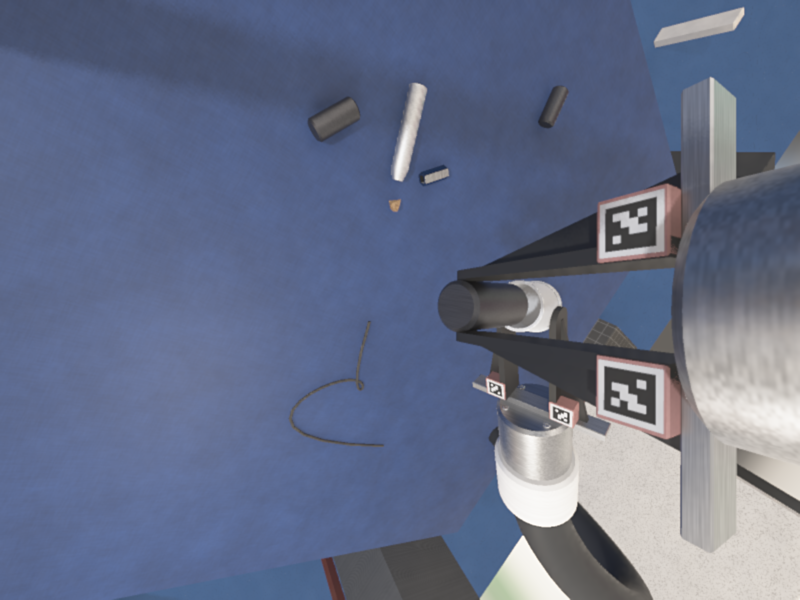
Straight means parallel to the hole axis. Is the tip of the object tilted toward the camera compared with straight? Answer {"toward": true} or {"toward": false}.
{"toward": true}

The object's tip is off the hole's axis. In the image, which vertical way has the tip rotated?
Up

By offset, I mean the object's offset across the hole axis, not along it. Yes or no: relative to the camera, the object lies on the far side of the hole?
No
